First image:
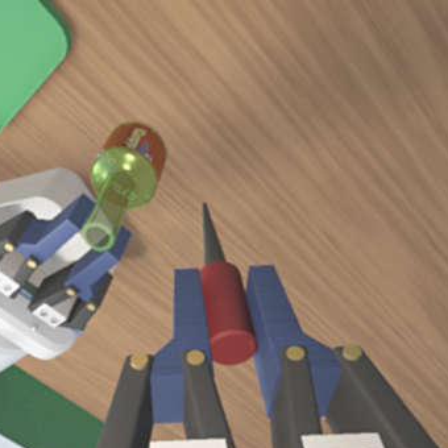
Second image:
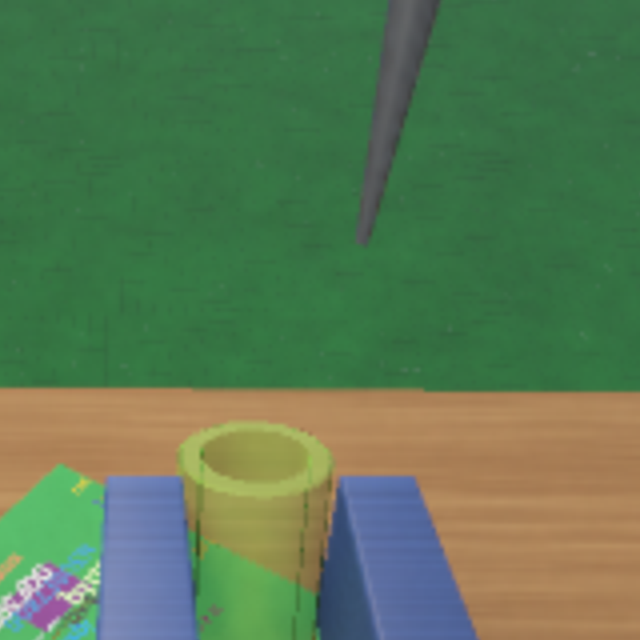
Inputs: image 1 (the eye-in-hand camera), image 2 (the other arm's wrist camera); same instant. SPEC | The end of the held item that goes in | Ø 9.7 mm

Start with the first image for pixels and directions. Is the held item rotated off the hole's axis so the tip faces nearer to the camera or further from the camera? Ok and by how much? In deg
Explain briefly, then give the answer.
Tip at (204, 204)
50 mm back along its center line: (217, 274)
If it were straight, that would be at (190, 274)
The difference has a component of 6.9 px nearer to the camera
At about 2.16 px/mm, that's 6.9 / 2.16 = 3.2 mm
Its rear end leans asin(3.2 / 50) = 4° that way, so its tip points further from the camera
Answer: Further, 4°
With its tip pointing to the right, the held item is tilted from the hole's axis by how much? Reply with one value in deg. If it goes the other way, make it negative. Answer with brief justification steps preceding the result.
Tip at (204, 204)
50 mm back along its center line: (217, 274)
If it were straight, that would be at (190, 274)
The difference has a component of 25.0 px to the right
At about 2.68 px/mm, that's 25.0 / 2.68 = 9.3 mm
Its rear end leans asin(9.3 / 50) = 11° that way, so its tip points to the left
Answer: -11
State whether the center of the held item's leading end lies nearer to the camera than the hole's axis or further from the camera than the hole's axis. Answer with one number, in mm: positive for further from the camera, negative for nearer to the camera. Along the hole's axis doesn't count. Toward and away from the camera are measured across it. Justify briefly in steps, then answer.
The first image: tip at (204, 204), hole at (97, 237)
The second image: tip at (361, 243), hole at (255, 455)
Let g be the gap along the axis, d the offset away from the first image's camera, and s the offset to the right in the first image
s ≈ 42.7 mm
In the first image it looks -33.5 mm out along the axis: 0.62 g + 0.78 d - 0.11 s = -33.5
In the second image it looks 30.6 mm out along the axis: 0.88 g - 0.39 d + 0.26 s = 30.6
Solving: g = 4.3 mm, d = -40.3 mm
Answer: -40.3
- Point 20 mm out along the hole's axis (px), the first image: (86, 261)
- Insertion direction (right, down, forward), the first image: [0.18, -0.68, 0.71]
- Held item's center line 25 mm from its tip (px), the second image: (401, 57)
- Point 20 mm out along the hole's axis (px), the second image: (267, 286)
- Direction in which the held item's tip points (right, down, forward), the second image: [-0.13, 0.89, 0.43]
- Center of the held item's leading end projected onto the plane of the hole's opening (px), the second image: (358, 271)
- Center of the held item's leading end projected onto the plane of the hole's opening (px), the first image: (205, 199)
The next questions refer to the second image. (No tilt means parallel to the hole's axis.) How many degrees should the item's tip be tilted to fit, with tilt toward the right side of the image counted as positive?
6°
